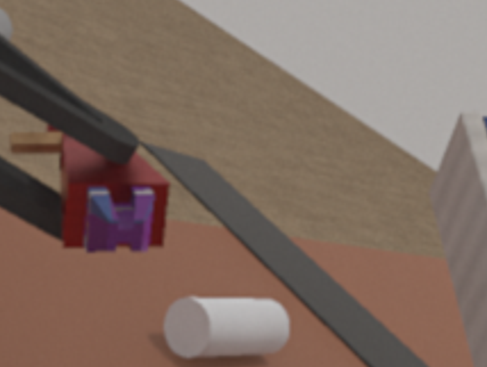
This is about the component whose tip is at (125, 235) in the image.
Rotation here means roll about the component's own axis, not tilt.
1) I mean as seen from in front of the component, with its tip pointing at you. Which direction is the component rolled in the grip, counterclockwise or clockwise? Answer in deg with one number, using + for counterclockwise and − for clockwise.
26
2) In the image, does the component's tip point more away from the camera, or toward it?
Toward
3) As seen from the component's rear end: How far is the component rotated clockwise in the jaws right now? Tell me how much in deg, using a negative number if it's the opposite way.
26
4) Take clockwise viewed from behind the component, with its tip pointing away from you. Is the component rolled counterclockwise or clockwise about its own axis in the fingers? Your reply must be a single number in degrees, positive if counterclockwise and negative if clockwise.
-26
